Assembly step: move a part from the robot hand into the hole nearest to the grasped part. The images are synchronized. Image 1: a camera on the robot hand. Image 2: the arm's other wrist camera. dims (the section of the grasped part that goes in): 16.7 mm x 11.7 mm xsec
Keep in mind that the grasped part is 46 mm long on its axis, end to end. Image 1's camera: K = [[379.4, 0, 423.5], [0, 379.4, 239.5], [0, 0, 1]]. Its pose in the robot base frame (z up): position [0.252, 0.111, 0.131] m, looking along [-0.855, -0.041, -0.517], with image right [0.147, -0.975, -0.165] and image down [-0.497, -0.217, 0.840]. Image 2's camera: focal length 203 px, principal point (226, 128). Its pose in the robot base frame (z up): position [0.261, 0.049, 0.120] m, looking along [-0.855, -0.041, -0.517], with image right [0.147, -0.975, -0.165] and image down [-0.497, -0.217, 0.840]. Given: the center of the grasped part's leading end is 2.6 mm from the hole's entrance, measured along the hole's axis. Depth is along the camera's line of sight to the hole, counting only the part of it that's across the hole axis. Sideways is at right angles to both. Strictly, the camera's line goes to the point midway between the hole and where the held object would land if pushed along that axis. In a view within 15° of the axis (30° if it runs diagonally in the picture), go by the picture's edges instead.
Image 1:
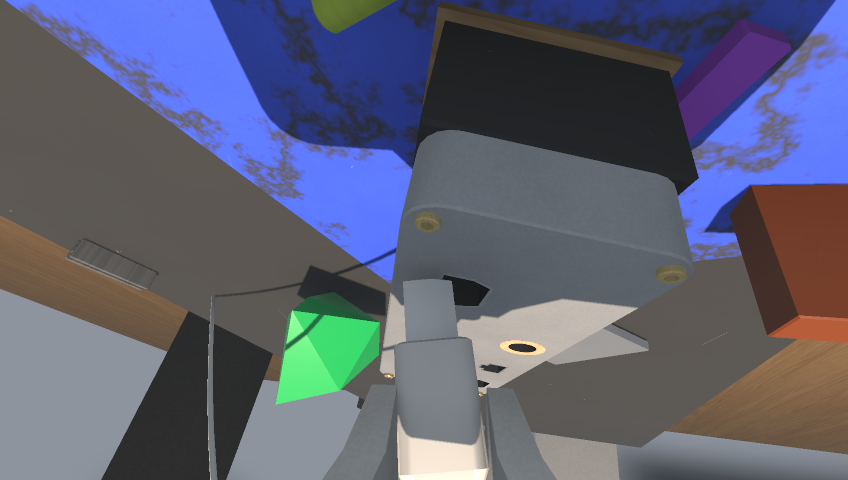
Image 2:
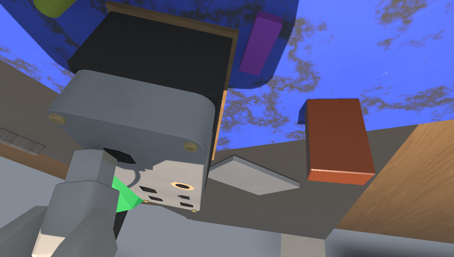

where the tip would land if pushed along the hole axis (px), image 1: (430, 282)
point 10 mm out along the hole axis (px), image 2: (112, 176)
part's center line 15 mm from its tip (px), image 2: (90, 187)
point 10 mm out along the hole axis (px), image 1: (456, 329)
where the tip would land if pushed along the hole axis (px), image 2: (101, 151)
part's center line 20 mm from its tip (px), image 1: (436, 371)
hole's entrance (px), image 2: (121, 157)
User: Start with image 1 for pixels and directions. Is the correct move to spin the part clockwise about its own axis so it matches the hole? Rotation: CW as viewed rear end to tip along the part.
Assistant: yes
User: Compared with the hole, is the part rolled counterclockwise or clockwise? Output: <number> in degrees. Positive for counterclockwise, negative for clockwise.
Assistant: 11
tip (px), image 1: (429, 291)
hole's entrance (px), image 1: (461, 293)
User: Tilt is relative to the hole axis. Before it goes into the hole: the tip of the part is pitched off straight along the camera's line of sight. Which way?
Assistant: Toward the lens
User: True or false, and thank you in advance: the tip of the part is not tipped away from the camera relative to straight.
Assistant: True
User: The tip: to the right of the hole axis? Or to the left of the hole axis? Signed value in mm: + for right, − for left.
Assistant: -8
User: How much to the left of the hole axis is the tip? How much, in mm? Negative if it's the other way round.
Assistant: 8
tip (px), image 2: (99, 155)
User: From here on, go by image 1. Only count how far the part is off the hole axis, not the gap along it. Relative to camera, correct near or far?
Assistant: Far
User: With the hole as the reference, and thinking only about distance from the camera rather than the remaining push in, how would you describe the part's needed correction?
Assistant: Further from the camera
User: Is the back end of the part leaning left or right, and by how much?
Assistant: Right, 14°
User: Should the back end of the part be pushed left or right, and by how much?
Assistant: Left, 14°
